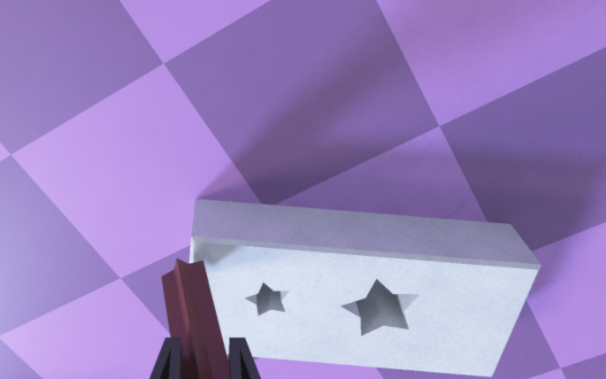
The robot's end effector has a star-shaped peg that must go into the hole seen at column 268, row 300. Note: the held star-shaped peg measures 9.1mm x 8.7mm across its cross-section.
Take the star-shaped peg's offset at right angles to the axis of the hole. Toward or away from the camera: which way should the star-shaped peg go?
Away from the camera
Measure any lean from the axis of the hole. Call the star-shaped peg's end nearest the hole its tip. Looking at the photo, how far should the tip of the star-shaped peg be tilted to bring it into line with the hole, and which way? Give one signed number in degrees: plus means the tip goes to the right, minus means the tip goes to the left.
13°
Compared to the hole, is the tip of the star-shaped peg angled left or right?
Left.
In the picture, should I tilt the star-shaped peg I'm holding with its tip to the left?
No
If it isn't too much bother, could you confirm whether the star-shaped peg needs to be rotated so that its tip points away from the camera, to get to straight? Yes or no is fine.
Yes
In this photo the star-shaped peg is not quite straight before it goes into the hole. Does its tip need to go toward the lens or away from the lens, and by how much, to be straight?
Away from the lens, 5°
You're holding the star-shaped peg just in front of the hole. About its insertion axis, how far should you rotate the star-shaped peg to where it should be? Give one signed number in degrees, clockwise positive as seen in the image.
+4°
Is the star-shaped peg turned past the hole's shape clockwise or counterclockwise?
counterclockwise
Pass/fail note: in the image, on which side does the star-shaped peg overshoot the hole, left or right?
Left
